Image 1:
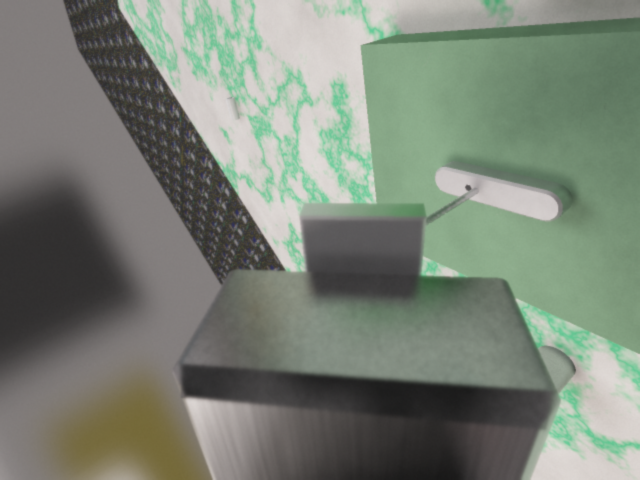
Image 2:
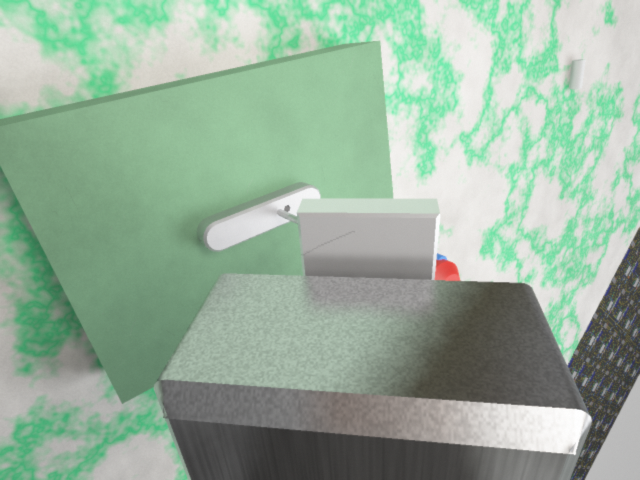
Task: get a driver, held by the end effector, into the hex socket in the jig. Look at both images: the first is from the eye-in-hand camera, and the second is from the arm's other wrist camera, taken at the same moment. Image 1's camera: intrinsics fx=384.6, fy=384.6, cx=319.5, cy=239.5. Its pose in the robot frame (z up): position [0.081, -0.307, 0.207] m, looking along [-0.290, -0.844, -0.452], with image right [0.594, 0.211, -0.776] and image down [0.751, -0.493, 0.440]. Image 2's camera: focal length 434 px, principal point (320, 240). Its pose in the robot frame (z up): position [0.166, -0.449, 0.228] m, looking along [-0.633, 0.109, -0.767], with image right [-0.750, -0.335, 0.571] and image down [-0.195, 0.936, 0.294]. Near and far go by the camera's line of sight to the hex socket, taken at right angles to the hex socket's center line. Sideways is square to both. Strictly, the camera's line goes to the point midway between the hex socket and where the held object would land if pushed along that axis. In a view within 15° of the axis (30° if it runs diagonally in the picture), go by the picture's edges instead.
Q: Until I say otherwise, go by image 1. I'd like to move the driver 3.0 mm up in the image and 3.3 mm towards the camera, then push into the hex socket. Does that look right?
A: Not yet. That move goes the wrong way. Twist the driver 2 degrees counterclockwise, as seen from its back end. Move the driver 3.0 mm up in the image and 3.3 mm away from the camera. Then slide it straight in.
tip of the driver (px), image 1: (476, 190)
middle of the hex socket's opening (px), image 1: (468, 188)
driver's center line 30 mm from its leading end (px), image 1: (434, 216)
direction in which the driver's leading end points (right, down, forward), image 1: [0.79, -0.43, 0.44]
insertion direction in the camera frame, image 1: [0.78, -0.44, 0.45]
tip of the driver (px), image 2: (279, 212)
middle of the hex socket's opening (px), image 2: (287, 208)
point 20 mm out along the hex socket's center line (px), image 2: (310, 219)
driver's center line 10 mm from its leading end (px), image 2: (290, 217)
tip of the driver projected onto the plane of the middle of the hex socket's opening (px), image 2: (279, 212)
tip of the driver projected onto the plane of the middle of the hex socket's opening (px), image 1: (476, 190)
